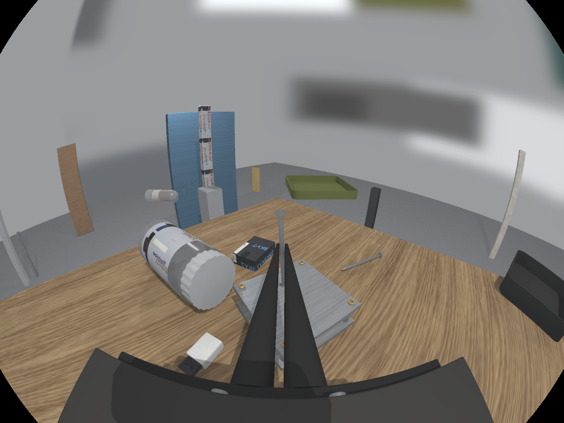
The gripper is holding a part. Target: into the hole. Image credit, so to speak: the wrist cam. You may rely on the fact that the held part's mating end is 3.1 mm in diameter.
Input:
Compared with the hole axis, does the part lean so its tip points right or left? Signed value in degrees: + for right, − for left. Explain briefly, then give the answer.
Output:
Tip at [283, 286]
50 mm back along its center line: [281, 228]
If it were straight, that would be at [285, 228]
The difference has a component of 4.6 px left
At about 1.6 px/mm, that's 4.6 / 1.6 = 2.9 mm
Its rear end leans asin(2.9 / 50) = 3° that way, so its tip points right
=> 3

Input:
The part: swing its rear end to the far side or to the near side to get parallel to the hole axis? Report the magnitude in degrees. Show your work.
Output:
If it were straight, the part would be seen about 46° from end-on
It's seen about 46° from end-on
Its rear end leans 46 - 46 = 0°
=> 0°

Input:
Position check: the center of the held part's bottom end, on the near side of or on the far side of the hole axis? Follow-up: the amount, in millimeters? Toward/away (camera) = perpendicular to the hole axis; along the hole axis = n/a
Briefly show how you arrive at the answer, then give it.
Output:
Tip at [283, 286], hole at [281, 284]
Gap along the axis ≈ 2.0 mm
Pushed straight in, it lands at [283, 288]
Its miss has a component of 3.8 px to the near side
Scale that way ≈ 0.89 px/mm
Offset = 3.8 / 0.89 = 4.3 mm
=> 4.3 mm to the near side
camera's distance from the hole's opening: 15.9 cm
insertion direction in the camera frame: [-0.02, 0.92, 0.39]
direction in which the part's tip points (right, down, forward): [0.04, 0.92, 0.38]
